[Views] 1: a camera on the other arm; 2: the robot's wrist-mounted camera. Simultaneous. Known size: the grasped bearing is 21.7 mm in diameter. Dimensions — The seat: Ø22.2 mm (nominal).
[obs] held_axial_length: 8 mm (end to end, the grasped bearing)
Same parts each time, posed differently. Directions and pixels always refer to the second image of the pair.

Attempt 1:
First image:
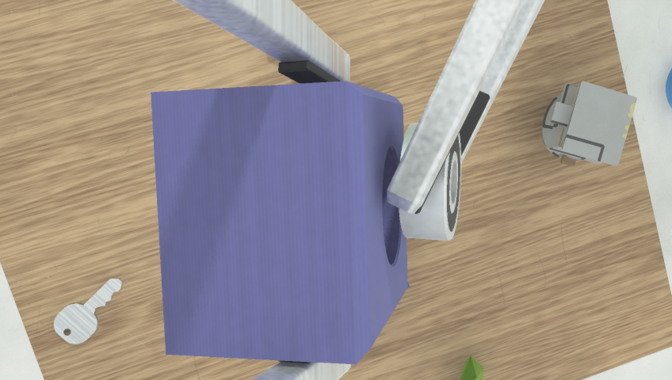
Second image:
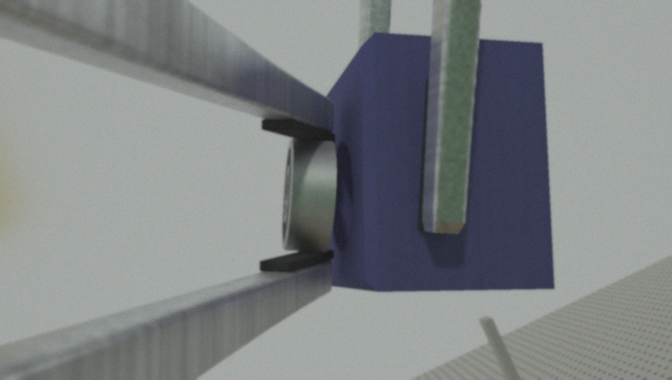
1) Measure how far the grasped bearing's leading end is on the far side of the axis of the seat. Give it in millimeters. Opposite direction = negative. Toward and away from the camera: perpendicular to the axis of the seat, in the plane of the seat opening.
-4.8
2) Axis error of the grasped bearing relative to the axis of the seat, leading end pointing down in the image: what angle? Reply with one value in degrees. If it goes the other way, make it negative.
+3
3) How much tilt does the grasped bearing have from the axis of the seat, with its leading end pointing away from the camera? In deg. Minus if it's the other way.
-4
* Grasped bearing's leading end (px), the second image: [328, 196]
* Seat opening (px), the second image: [340, 196]

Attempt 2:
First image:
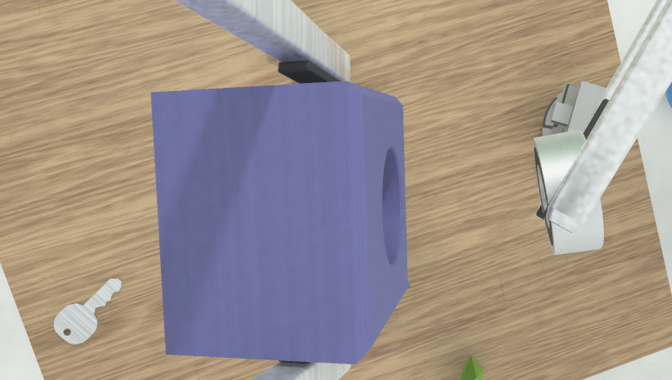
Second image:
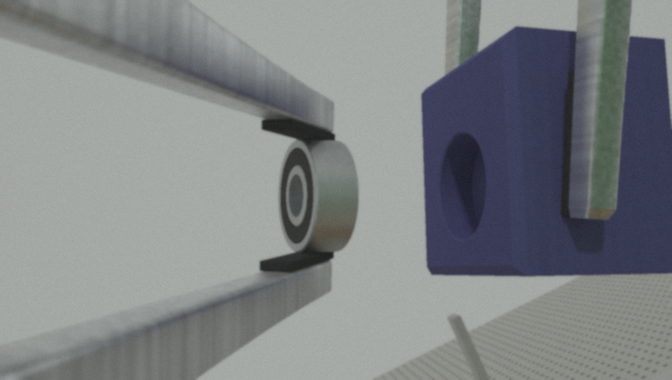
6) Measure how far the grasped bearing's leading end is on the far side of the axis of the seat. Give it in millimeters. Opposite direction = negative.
-1.6
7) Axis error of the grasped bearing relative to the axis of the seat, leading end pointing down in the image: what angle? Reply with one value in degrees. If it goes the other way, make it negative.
0
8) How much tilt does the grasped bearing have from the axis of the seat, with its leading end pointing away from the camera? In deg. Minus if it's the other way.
+9
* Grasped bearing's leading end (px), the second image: [335, 196]
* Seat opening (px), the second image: [460, 186]

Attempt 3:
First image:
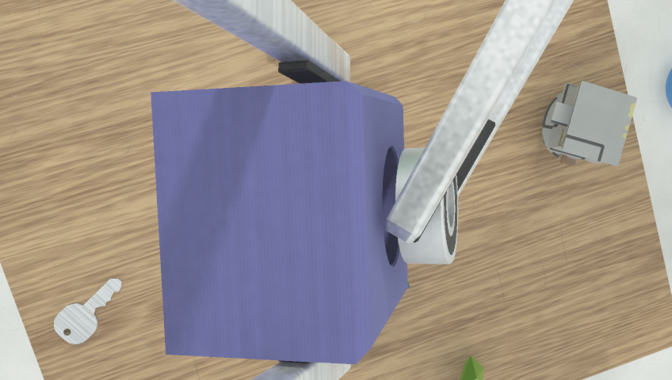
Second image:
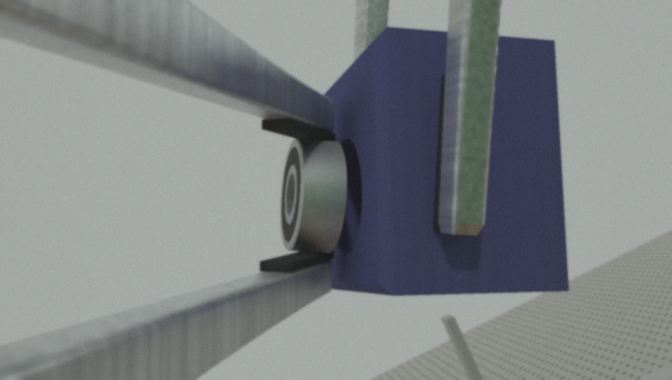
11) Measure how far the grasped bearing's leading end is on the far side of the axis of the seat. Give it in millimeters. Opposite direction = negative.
-0.1
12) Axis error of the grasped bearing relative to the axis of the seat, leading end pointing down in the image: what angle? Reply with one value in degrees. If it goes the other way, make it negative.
+3
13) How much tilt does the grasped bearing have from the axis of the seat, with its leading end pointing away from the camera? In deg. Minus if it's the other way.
0
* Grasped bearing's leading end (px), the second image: [331, 197]
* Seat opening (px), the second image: [345, 196]

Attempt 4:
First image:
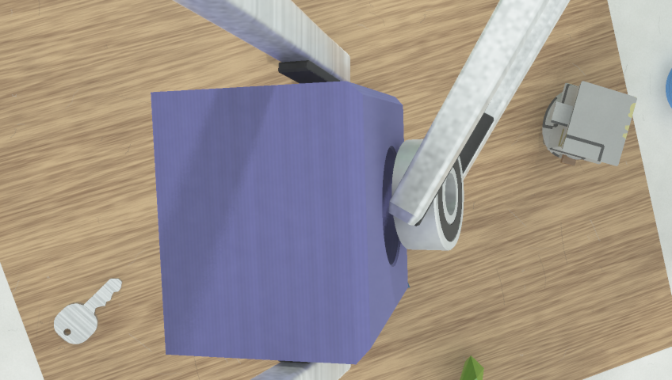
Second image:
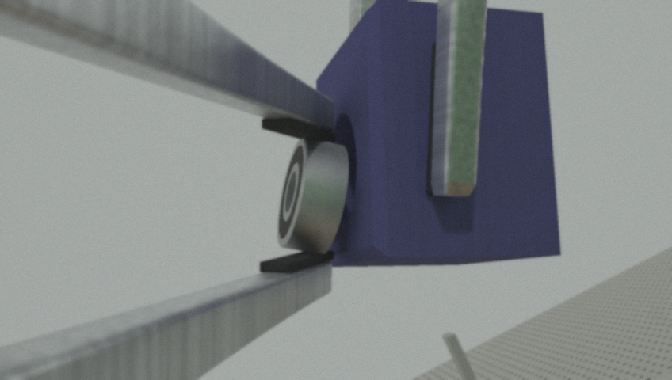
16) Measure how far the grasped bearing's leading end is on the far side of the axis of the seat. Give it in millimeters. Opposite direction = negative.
-2.6
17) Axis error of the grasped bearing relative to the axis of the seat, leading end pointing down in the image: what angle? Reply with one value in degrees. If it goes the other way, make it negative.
+10
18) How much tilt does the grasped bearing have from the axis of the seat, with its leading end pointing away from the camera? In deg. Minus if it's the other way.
-1
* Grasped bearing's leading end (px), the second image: [331, 199]
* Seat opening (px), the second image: [340, 170]

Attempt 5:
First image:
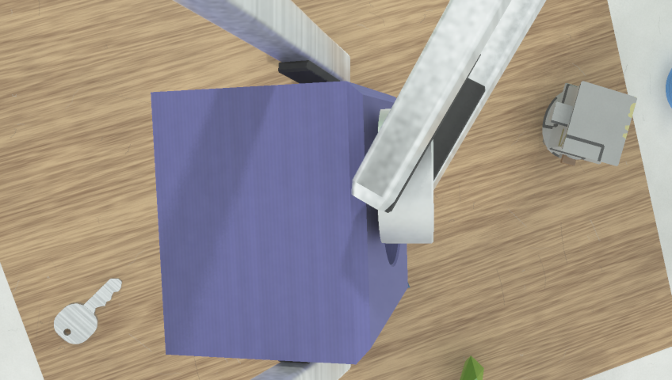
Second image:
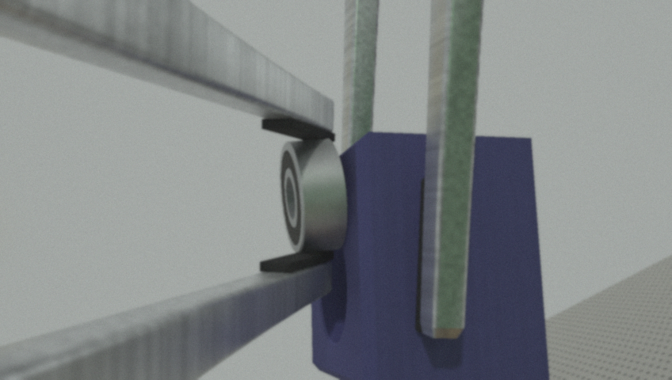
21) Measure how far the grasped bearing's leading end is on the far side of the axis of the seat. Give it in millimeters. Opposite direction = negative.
-5.3
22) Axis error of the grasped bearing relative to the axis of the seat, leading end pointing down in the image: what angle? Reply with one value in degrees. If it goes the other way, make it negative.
-6
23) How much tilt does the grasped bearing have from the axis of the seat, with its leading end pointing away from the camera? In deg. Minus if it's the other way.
-1
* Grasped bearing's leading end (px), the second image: [331, 193]
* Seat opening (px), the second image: [331, 287]
